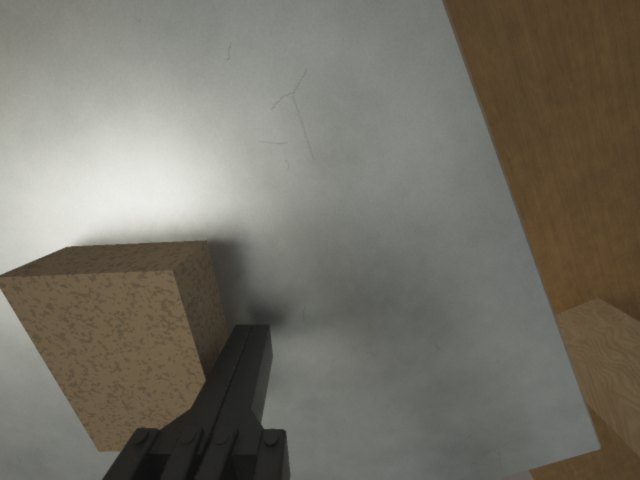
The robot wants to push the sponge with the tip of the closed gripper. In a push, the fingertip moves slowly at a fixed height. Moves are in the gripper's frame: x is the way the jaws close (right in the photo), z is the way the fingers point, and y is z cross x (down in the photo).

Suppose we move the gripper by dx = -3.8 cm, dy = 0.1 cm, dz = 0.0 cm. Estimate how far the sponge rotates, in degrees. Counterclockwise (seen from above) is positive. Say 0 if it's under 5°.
0

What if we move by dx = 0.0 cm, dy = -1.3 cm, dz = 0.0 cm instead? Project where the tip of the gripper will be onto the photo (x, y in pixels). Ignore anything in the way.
(252, 321)

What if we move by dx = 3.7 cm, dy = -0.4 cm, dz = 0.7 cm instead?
(326, 326)
